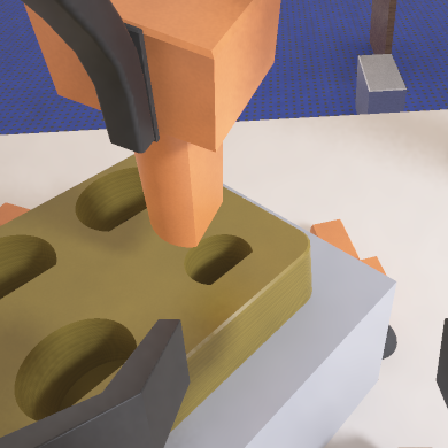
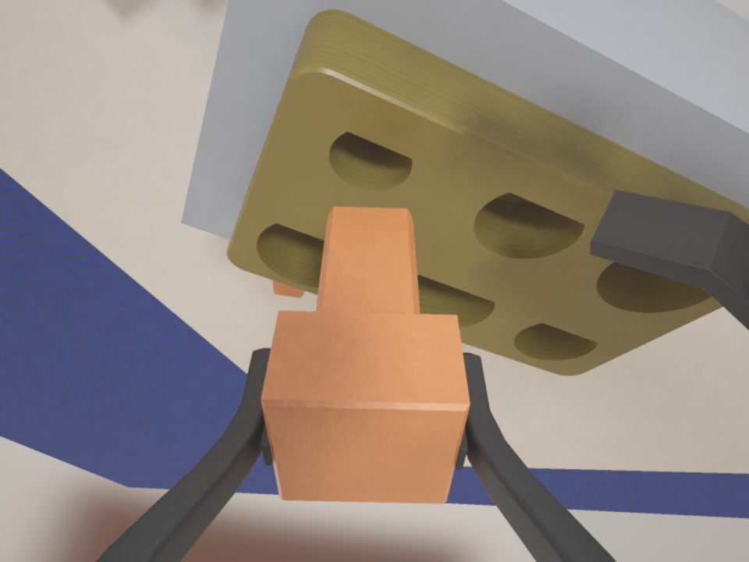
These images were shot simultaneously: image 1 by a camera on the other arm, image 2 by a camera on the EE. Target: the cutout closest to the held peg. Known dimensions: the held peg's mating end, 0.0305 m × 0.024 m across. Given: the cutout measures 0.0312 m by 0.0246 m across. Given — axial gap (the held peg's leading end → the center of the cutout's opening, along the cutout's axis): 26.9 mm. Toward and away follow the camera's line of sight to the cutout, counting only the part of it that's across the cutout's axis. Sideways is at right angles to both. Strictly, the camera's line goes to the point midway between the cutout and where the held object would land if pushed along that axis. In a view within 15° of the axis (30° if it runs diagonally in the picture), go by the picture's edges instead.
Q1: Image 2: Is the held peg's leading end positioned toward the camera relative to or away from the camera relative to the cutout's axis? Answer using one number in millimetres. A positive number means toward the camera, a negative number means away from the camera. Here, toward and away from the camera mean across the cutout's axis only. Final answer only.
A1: -5.2
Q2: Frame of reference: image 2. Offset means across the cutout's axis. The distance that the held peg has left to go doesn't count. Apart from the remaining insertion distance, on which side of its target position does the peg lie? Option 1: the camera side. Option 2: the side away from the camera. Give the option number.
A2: 2
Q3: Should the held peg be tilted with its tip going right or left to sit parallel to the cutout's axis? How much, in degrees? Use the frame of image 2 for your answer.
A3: 5° right
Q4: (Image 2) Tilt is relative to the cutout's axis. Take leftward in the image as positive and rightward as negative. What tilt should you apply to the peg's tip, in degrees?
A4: -5°
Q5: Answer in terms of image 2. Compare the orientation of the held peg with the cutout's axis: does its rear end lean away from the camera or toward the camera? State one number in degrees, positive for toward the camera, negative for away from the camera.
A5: 15
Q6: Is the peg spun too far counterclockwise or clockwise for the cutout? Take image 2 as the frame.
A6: Counterclockwise
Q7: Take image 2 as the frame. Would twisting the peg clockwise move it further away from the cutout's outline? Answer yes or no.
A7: No
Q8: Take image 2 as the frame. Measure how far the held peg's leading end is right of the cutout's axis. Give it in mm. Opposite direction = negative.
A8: 3.9
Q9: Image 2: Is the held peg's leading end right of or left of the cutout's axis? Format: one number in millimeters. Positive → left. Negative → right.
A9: -3.9
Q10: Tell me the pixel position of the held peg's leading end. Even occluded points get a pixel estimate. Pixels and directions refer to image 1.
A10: [189, 215]
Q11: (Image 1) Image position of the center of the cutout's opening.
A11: [218, 258]
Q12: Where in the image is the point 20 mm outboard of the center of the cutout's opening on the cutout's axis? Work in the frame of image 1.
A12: [209, 225]
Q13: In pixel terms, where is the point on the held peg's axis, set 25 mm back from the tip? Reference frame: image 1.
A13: [185, 171]
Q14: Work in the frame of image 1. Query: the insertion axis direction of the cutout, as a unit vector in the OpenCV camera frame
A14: [0.03, 0.65, 0.76]
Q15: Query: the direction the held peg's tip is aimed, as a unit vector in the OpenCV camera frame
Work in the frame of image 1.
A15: [-0.17, 0.50, 0.85]
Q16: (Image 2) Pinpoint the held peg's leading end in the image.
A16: [370, 228]
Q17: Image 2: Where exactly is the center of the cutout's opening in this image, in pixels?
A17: [370, 161]
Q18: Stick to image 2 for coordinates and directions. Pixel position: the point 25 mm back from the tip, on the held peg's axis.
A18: [368, 275]
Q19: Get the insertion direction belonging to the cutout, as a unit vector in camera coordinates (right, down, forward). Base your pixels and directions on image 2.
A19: [0.12, -0.82, 0.56]
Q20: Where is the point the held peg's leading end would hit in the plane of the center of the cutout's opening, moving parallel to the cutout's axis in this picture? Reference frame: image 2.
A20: [379, 173]
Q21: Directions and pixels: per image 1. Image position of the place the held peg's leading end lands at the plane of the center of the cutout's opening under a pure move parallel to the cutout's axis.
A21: [204, 261]
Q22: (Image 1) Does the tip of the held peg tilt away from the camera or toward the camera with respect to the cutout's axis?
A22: away
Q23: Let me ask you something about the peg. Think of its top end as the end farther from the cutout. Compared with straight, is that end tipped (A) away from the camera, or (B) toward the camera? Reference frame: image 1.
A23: B
